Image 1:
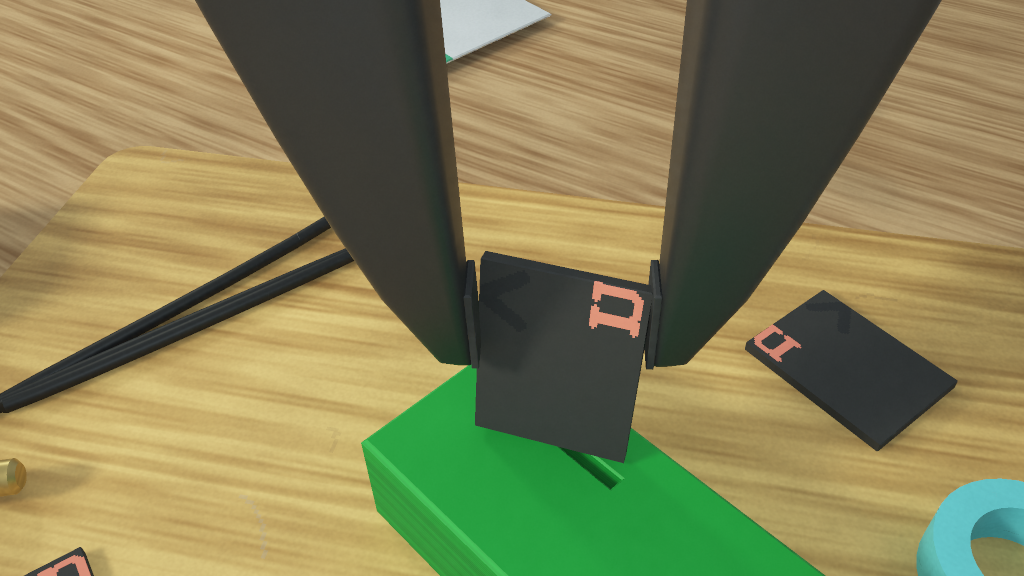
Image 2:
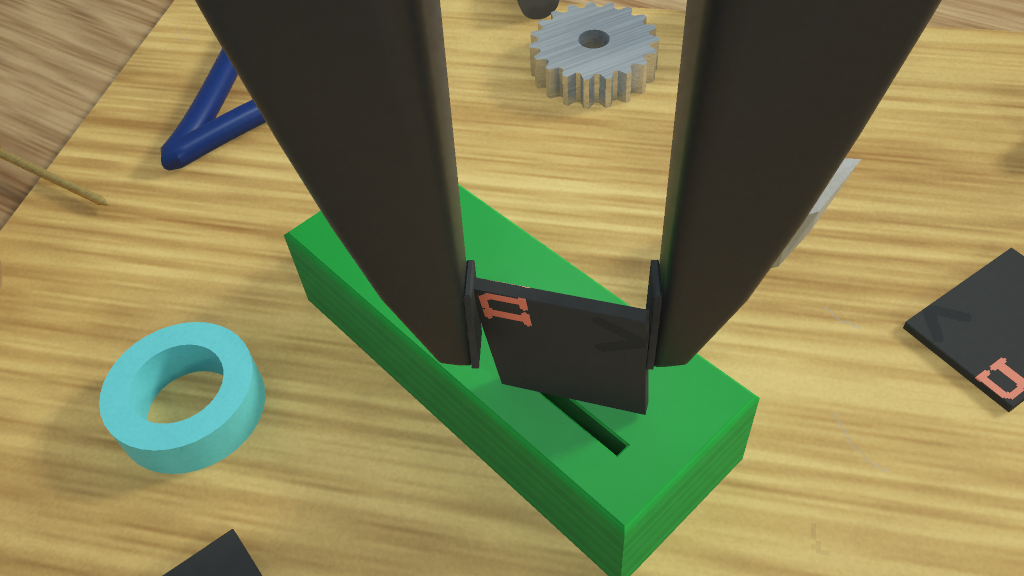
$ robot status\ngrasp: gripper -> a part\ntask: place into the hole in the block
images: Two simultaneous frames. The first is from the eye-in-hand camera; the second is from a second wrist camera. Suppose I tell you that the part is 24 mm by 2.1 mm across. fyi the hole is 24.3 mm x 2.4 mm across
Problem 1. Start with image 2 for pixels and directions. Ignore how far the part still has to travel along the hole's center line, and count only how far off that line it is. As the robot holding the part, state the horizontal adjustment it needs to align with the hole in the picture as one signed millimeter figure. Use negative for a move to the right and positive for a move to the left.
+1.4 mm
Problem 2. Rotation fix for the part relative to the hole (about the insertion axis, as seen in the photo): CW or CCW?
CW
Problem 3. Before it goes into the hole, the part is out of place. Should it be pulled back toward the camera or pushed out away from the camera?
Pulled back
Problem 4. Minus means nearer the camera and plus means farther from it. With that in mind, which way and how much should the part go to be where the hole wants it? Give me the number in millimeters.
-1.4 mm
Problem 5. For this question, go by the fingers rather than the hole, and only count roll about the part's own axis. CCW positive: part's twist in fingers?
-14°
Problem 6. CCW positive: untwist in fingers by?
+14°
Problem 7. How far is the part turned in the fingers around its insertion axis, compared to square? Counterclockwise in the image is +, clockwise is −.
-14°
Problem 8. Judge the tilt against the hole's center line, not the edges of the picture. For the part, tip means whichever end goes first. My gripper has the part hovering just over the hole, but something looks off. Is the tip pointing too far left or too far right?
Too far right.
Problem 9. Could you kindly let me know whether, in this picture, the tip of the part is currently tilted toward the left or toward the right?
The tip is tilted toward the right.
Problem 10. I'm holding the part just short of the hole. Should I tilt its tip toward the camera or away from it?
Toward the camera.
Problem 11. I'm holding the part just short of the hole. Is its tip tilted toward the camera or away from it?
Away from the camera.
